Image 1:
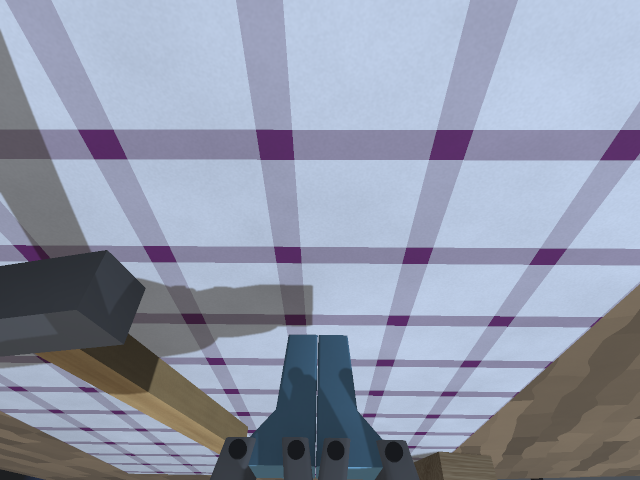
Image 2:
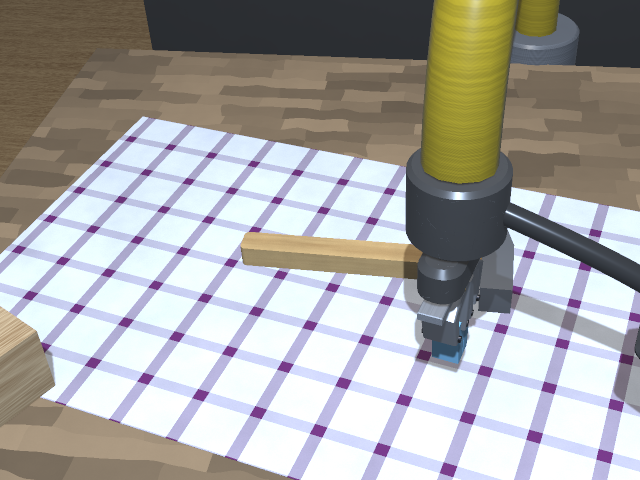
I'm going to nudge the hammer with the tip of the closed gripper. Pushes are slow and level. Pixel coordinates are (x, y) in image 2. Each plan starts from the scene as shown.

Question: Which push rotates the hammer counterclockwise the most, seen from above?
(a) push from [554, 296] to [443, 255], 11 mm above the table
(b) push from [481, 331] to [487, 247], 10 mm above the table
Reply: (b)
